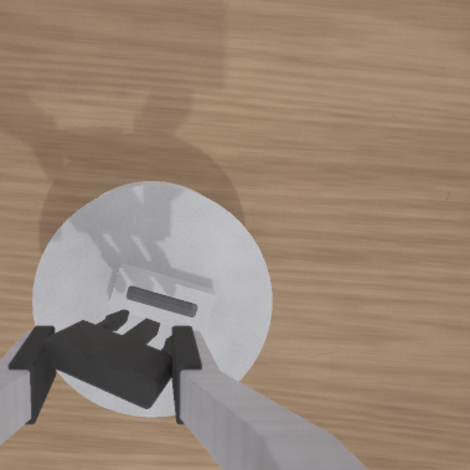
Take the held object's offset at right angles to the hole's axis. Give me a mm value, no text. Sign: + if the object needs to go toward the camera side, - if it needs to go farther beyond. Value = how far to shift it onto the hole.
3

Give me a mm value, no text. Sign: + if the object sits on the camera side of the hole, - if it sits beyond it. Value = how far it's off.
-3

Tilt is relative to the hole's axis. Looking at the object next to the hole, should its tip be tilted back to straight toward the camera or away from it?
Its tip should be tilted back toward the camera.

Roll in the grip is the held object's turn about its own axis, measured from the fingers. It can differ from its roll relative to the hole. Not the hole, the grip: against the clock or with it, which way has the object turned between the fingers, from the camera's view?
with

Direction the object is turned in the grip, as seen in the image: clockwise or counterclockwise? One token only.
clockwise

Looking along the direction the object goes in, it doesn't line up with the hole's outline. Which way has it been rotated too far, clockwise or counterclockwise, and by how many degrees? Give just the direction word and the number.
counterclockwise 2

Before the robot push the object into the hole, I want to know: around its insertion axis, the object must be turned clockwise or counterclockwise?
Clockwise

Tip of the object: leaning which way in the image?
Right

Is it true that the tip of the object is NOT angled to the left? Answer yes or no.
yes

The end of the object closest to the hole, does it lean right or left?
It leans right.

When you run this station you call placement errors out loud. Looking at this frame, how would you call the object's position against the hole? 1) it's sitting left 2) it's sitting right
1

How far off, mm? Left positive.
4 mm

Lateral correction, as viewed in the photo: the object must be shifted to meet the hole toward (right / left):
Right
